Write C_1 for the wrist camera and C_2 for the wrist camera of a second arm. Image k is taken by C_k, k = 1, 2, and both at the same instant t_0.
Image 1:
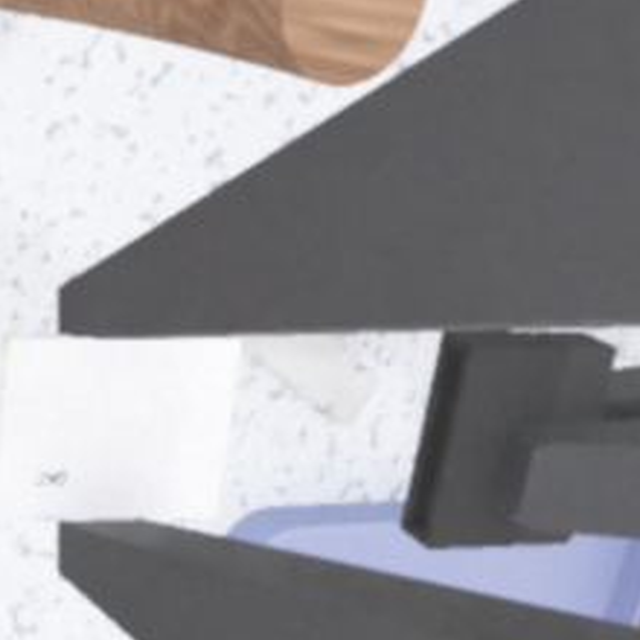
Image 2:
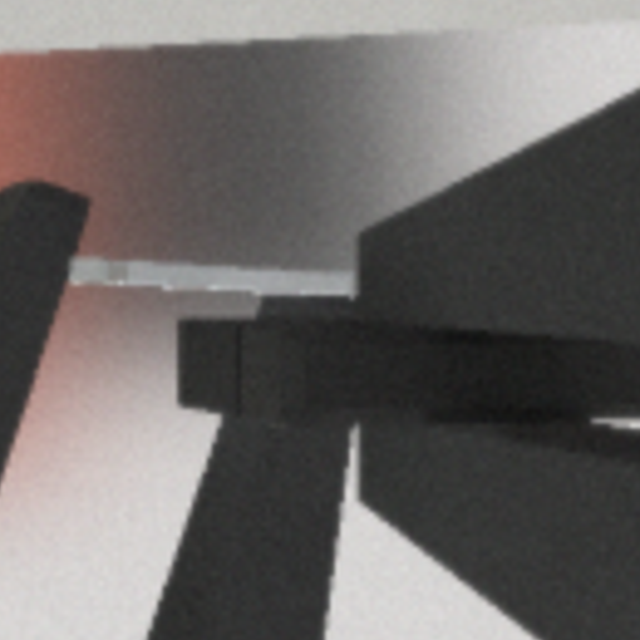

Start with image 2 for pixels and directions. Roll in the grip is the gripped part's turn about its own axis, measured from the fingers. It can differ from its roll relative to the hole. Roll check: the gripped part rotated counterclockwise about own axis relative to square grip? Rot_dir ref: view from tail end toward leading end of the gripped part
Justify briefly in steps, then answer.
Across its leading end, its midline runs from (229, 289) to (231, 266)
Square in the fingers, that would run from (226, 289) to (234, 267)
So it's rolled about 16° clockwise
=> no

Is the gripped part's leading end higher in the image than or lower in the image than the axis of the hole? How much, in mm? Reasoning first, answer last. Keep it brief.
Leading end at (230, 278), hole at (347, 360)
Gap along the axis ≈ 27.8 mm
Pushed straight in, it lands at (349, 282)
Its miss has a component of 77.6 px toward the top of the picture
Scale that way ≈ 12.58 px/mm
Offset = 77.6 / 12.58 = 6.2 mm
=> higher, 6.2 mm

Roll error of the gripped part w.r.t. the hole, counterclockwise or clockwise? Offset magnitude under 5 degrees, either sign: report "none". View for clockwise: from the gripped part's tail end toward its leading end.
none
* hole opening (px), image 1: (433, 440)
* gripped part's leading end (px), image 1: (225, 427)
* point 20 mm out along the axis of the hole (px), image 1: (301, 442)
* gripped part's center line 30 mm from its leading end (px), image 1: (10, 429)
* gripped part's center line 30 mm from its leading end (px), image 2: (129, 274)
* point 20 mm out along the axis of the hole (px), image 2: (258, 350)
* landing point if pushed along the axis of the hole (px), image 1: (406, 424)
